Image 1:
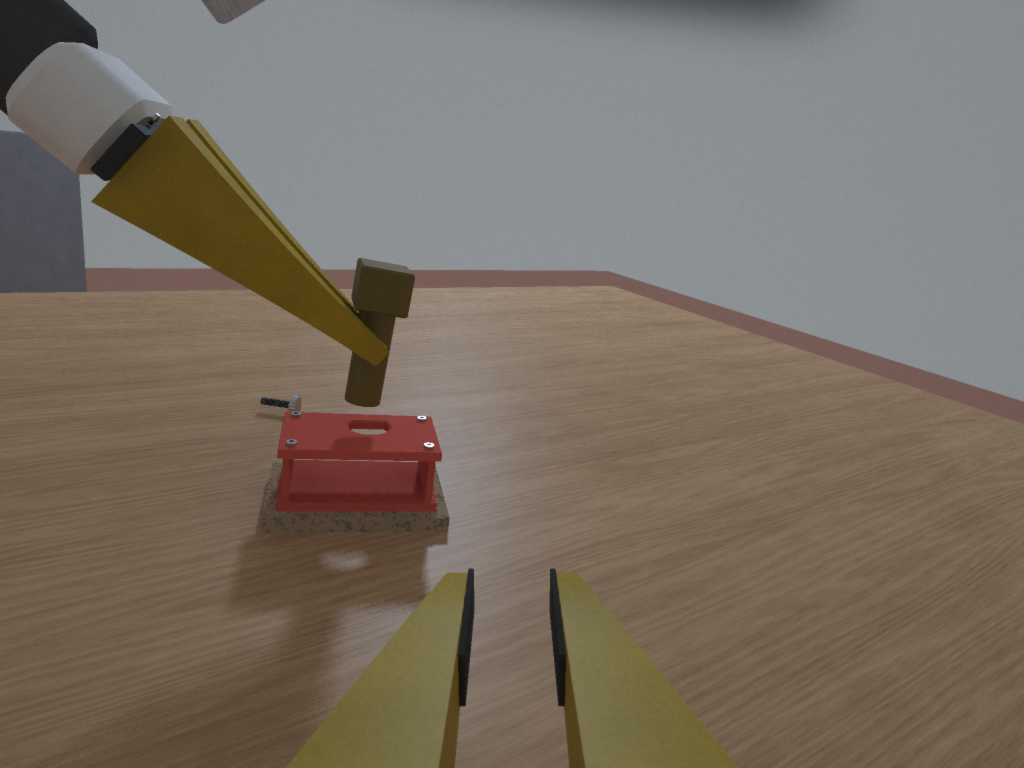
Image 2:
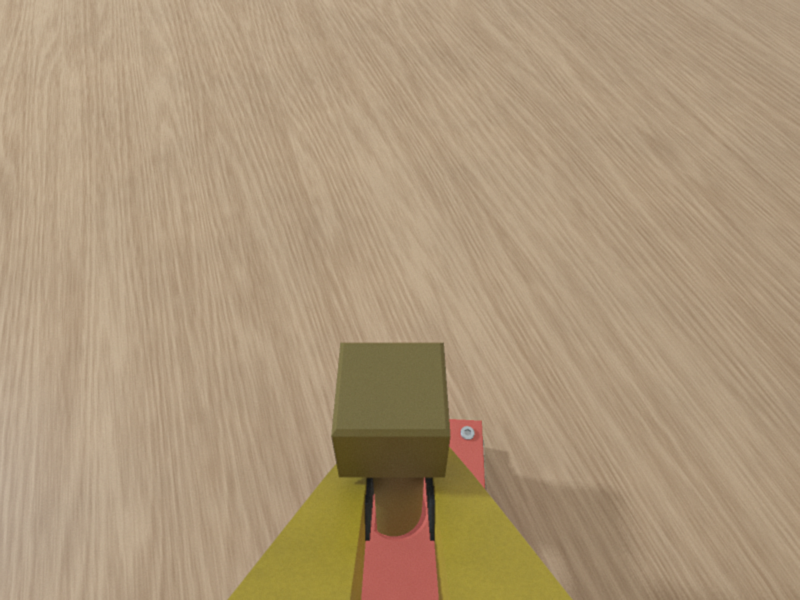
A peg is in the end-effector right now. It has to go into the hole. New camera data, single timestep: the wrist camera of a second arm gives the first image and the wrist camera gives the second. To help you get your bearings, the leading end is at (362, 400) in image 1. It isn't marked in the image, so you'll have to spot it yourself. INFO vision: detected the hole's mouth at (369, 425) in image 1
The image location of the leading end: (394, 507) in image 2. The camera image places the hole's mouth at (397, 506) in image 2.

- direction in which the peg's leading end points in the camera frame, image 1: [-0.22, 0.94, 0.26]
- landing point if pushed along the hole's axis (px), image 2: (393, 519)
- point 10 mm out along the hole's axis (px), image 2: (398, 496)
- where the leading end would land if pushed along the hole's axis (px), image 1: (360, 424)
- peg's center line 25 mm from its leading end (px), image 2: (393, 469)
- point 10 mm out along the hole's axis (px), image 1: (370, 406)
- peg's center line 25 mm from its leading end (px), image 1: (371, 350)
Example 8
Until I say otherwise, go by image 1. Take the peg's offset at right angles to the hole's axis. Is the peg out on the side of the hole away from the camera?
Yes
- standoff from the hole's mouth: 12 mm
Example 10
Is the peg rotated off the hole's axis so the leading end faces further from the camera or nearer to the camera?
nearer
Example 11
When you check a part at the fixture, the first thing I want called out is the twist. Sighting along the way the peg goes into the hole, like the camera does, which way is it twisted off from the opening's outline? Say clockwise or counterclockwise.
counterclockwise
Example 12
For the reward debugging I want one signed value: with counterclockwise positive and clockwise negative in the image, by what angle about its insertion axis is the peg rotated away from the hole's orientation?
3°
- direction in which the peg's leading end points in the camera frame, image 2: [0.00, 0.69, 0.73]
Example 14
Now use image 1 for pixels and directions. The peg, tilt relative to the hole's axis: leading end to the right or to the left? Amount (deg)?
6° left
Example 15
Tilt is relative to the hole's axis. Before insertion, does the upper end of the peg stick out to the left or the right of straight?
right
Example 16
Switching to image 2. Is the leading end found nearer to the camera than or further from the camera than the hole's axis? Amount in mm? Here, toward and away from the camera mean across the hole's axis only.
4 mm nearer
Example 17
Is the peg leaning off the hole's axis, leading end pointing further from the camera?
no
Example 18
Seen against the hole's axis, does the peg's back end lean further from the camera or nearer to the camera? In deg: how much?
6° further
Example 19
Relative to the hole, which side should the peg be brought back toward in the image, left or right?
Right
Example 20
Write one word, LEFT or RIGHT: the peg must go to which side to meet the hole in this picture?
RIGHT
